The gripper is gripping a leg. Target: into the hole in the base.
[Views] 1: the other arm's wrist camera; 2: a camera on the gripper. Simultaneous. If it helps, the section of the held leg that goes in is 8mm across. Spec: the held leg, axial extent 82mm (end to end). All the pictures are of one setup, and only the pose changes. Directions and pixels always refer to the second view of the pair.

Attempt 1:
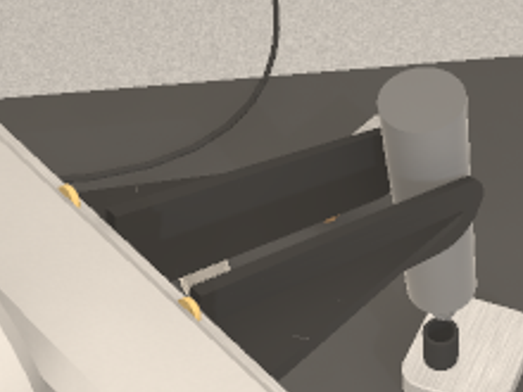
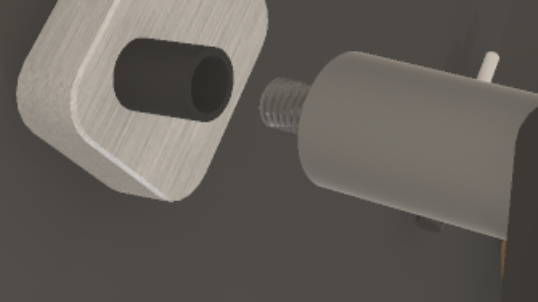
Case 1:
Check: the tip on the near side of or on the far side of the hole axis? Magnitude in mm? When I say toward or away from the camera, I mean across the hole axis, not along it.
Far side, 1 mm
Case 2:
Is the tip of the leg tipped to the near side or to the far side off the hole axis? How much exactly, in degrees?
Far side, 4°
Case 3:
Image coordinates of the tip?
[275, 101]
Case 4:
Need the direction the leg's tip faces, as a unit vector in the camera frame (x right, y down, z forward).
[-0.89, -0.19, 0.42]
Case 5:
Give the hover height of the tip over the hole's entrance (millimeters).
12 mm

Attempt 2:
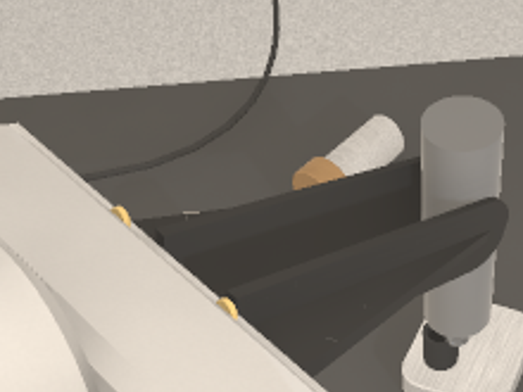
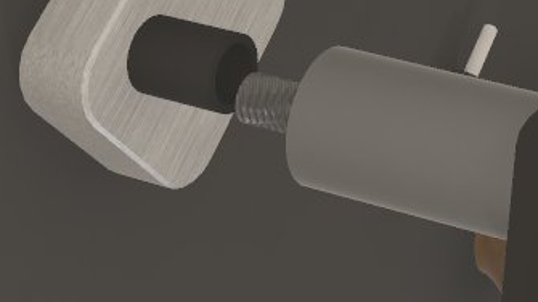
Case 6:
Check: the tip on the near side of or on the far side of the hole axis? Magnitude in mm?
Far side, 5 mm
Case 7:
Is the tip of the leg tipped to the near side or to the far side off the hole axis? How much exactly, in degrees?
0°
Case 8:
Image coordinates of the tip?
[249, 97]
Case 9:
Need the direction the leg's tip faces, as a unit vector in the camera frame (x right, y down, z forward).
[-0.93, -0.21, 0.29]
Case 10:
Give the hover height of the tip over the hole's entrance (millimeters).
0 mm

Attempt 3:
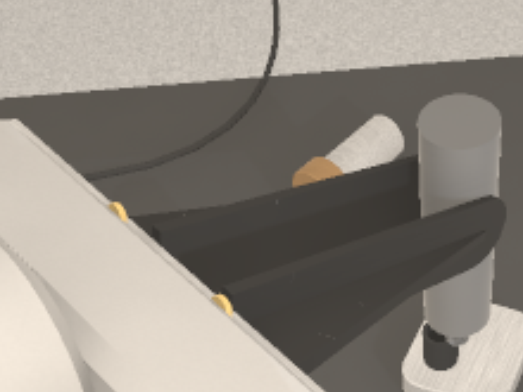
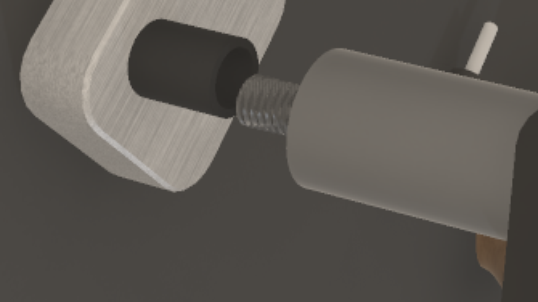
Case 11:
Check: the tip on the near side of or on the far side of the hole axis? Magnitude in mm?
Far side, 5 mm
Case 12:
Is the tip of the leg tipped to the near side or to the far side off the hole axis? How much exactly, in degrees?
0°
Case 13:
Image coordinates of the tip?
[250, 99]
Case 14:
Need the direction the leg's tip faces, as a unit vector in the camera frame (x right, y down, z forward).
[-0.93, -0.20, 0.30]
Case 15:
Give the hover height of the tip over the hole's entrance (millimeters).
0 mm
